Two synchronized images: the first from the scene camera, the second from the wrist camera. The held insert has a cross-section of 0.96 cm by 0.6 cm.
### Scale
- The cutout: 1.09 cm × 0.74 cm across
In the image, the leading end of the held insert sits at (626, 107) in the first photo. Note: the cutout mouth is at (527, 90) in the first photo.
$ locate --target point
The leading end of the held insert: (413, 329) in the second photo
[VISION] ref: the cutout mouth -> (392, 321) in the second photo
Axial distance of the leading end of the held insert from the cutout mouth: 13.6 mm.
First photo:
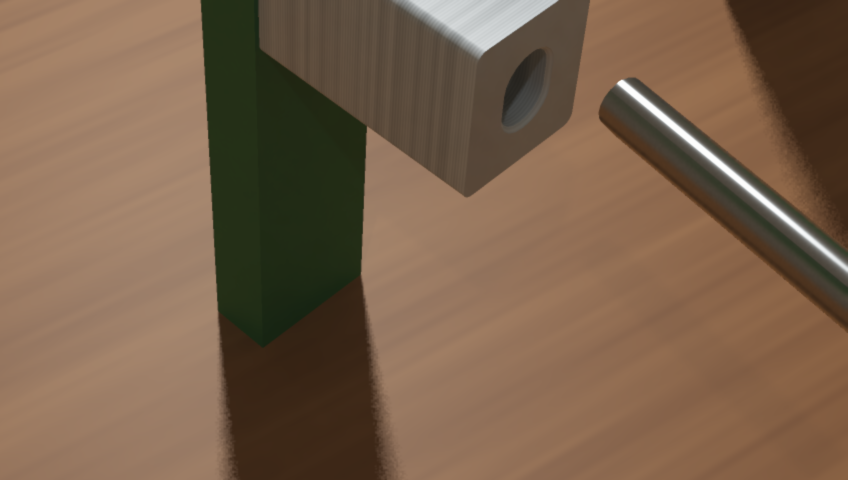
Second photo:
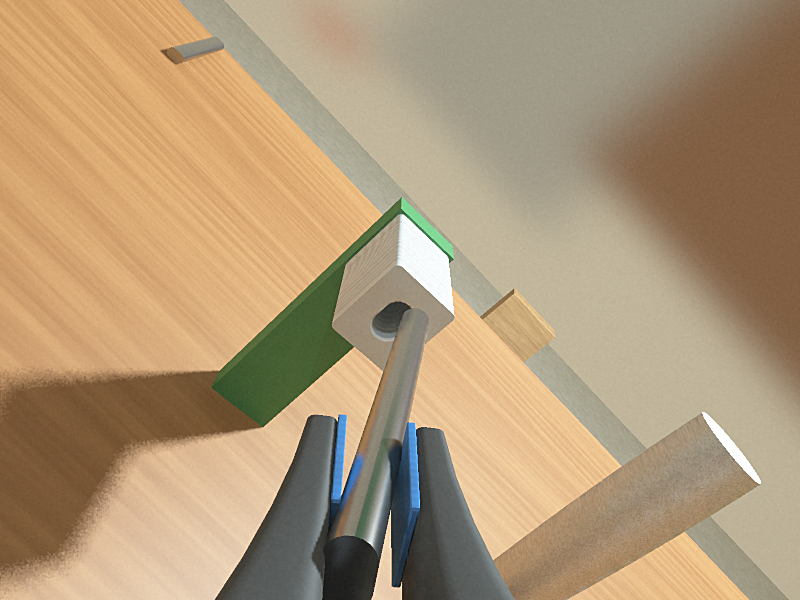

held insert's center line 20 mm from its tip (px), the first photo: (755, 214)
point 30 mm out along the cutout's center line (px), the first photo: (737, 232)
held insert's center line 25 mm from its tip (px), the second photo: (401, 375)
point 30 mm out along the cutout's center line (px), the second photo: (388, 394)
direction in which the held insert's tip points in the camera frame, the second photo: [0.11, -0.27, 0.96]
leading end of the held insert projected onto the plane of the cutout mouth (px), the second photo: (413, 301)
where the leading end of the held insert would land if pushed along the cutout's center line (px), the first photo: (531, 45)
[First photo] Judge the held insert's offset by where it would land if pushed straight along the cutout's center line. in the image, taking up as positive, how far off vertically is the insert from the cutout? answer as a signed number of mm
+4.5 mm
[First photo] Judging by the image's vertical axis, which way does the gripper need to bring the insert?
Down
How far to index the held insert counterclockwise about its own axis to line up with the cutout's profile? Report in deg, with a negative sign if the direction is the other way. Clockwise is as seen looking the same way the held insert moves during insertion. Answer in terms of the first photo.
-35.6
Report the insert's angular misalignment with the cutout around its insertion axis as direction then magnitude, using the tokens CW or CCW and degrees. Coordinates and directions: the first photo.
CCW 35.6
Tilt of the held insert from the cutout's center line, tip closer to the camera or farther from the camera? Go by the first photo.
farther
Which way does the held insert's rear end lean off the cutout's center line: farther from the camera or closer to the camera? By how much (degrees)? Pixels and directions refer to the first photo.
9.5° closer
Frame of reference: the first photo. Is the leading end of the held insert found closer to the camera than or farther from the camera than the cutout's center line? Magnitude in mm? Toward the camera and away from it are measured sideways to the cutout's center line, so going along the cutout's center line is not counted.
5.7 mm closer
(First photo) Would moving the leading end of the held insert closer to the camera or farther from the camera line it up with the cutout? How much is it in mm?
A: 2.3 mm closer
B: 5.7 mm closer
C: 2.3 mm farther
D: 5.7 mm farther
D
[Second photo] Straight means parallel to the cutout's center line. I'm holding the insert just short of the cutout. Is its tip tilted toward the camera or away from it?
Away from the camera.
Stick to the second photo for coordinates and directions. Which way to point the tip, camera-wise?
Toward the camera.
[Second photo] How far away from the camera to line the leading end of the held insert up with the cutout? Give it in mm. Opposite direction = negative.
5.5
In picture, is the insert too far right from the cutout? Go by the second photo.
Yes
